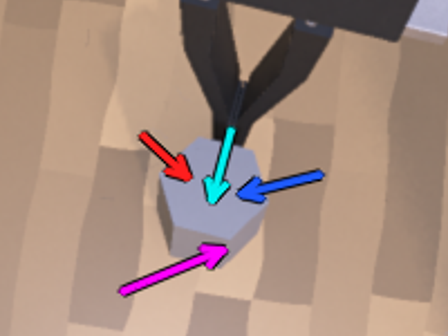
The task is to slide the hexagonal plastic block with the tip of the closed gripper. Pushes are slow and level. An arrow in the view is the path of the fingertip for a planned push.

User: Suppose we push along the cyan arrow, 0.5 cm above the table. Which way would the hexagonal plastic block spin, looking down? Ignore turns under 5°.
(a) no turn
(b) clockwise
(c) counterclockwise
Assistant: a
